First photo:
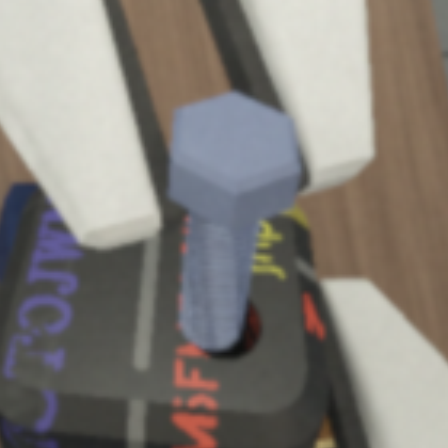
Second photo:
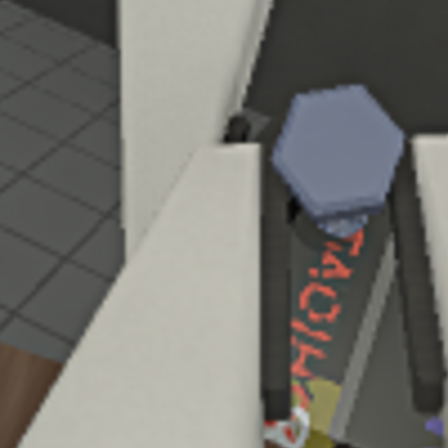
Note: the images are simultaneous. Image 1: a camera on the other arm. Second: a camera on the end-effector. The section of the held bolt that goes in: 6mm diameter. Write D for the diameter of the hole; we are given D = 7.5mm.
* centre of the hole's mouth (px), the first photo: [223, 322]
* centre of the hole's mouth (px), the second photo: [325, 212]
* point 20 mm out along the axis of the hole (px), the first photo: [236, 181]
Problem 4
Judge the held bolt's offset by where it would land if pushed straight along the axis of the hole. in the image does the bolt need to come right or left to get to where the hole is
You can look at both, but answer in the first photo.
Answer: right
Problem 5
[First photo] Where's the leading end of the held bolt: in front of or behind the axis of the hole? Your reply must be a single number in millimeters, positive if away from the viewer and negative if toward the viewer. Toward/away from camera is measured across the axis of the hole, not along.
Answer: -1
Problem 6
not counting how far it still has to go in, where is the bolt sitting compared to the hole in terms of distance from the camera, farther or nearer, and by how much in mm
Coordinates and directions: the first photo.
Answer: nearer, 1 mm
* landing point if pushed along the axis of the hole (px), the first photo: [209, 329]
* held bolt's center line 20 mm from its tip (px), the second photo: [338, 159]
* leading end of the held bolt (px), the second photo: [340, 206]
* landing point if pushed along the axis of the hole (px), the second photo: [340, 208]
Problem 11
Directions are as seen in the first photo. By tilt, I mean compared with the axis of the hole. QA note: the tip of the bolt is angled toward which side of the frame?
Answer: Left
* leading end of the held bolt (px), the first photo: [210, 321]
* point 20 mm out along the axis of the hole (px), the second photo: [328, 167]
